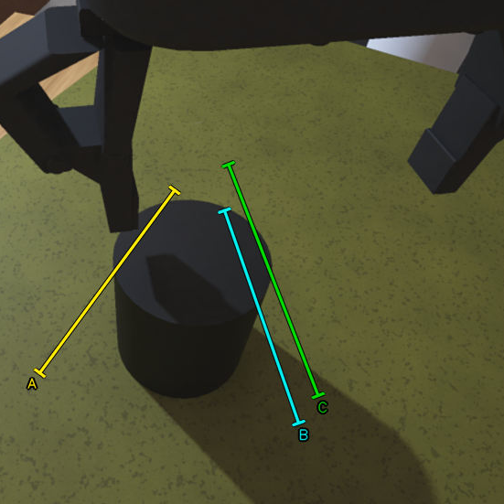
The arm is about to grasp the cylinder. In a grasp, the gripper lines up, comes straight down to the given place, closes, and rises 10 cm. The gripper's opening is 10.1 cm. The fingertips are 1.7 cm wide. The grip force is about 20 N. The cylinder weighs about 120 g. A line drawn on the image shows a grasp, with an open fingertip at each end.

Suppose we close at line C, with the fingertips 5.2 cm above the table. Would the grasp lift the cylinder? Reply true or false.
false
